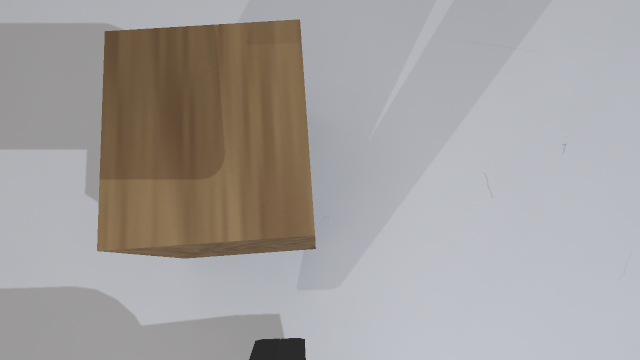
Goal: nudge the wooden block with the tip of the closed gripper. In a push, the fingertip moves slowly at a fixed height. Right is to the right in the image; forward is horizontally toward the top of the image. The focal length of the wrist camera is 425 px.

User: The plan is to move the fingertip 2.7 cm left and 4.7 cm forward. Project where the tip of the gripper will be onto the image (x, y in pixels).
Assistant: (189, 175)

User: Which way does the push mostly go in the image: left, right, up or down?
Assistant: up

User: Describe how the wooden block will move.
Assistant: It slides, and turns clockwise by about 30° (seen from above).
